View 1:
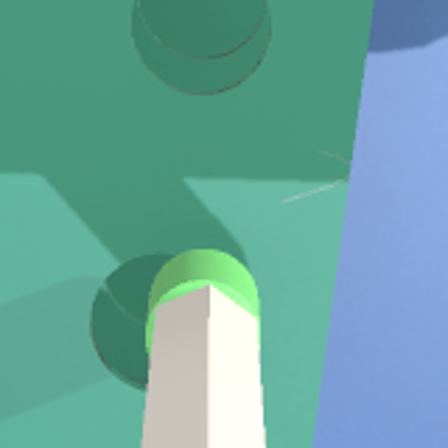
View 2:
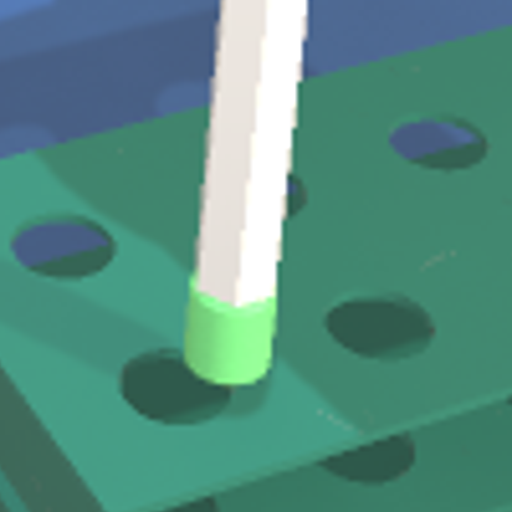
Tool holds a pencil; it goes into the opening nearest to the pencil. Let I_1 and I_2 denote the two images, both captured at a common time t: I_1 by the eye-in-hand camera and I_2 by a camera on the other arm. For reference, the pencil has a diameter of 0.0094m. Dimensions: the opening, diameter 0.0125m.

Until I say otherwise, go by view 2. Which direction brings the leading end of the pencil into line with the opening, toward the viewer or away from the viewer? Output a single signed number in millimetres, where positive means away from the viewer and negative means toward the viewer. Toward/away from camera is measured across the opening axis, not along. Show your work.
View 2: leading end at (225, 362), opening at (175, 386)
View 1: leading end at (203, 299), opening at (160, 323)
Let g be the gap along the axis, d the offset away from view 2's camera, and s the offset to the right in view 2
s ≈ 5.2 mm
In view 2 it looks 3.1 mm out along the axis: 0.75 g + 0.66 d - 0.01 s = 3.1
In view 1 it looks -2.3 mm out along the axis: 0.29 g - 0.57 d - 0.77 s = -2.3
Solving: g = 4.7 mm, d = -0.6 mm
Final answer: 0.6

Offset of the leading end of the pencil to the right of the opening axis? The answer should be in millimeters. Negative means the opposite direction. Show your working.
Leading end at (225, 362), opening at (175, 386)
Gap along the axis ≈ 4.7 mm
Pushed straight in, it lands at (222, 395)
Its miss has a component of 47.8 px to the right
Scale that way ≈ 9.15 px/mm
Offset = 47.8 / 9.15 = 5.2 mm
Final answer: 5.2
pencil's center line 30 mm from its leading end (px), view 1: (201, 421)
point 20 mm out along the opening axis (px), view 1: (153, 400)
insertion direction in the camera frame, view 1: [0.03, -0.03, 1.00]
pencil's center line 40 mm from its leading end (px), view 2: (257, 59)
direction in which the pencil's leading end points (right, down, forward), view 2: [-0.02, 0.88, 0.48]
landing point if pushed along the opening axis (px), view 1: (204, 284)
